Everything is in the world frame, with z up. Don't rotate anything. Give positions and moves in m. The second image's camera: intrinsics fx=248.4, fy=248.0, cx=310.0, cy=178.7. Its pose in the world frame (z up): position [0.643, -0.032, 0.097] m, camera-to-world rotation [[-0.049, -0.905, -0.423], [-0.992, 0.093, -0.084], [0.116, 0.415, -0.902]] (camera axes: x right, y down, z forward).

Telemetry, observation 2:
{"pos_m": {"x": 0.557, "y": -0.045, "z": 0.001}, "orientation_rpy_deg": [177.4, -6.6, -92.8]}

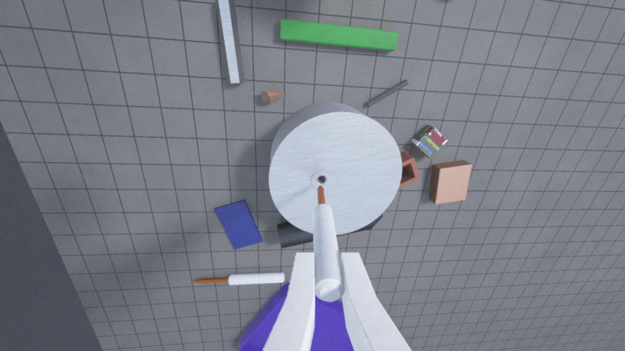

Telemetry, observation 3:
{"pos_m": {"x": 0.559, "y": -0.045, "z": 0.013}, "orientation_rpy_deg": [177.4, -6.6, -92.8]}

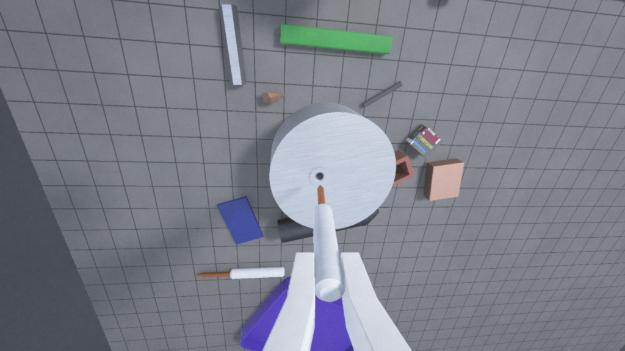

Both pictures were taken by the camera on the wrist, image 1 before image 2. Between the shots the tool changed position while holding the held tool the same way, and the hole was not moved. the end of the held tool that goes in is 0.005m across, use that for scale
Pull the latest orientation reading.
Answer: [177.4, -6.6, -92.8]
